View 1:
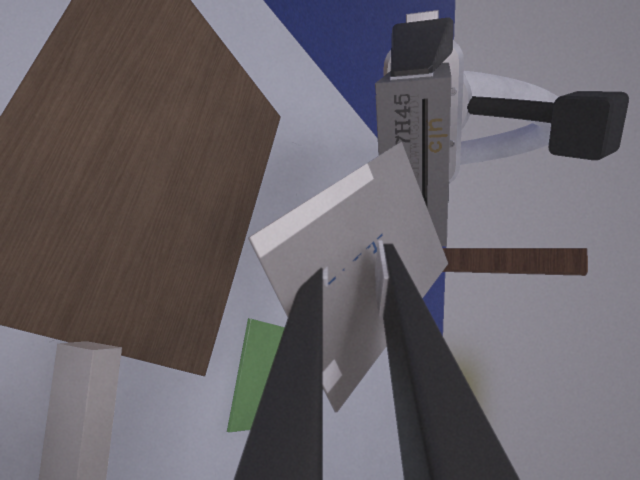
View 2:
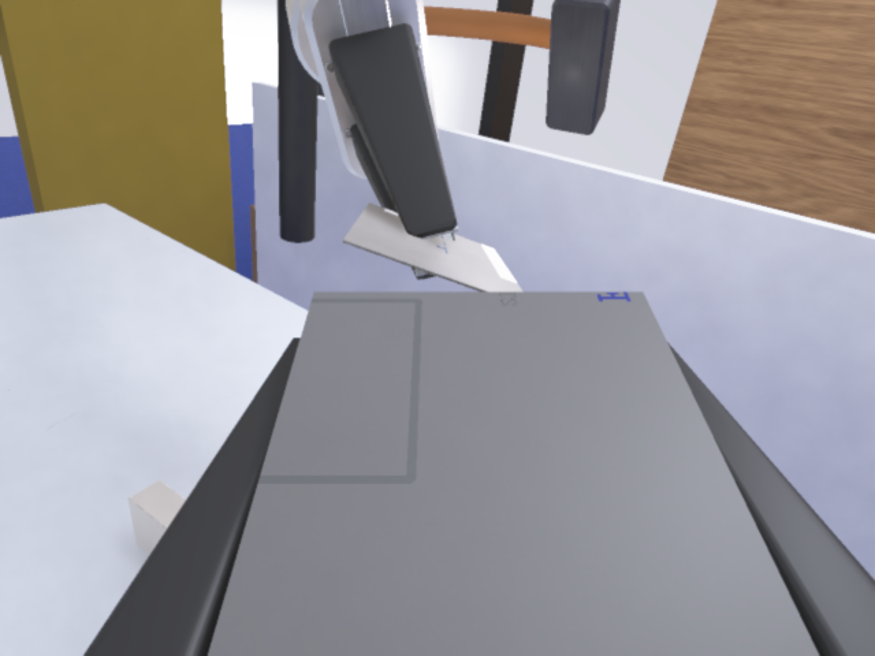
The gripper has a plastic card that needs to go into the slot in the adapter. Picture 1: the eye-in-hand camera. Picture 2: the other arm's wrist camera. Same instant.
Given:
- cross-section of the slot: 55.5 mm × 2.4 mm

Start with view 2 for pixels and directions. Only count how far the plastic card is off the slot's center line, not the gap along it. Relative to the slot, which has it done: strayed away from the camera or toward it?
toward
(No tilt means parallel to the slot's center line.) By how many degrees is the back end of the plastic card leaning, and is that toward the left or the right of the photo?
3°, toward the left.
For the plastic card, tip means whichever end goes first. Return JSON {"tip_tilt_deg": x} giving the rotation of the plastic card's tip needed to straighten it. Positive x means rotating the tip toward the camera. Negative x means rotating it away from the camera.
{"tip_tilt_deg": -20}
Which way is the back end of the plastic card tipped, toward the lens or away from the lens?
Away from the lens
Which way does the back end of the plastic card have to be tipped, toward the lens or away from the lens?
Toward the lens
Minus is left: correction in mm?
10.5 mm
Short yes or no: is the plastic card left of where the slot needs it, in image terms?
Yes
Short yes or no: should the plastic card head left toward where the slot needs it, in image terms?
No
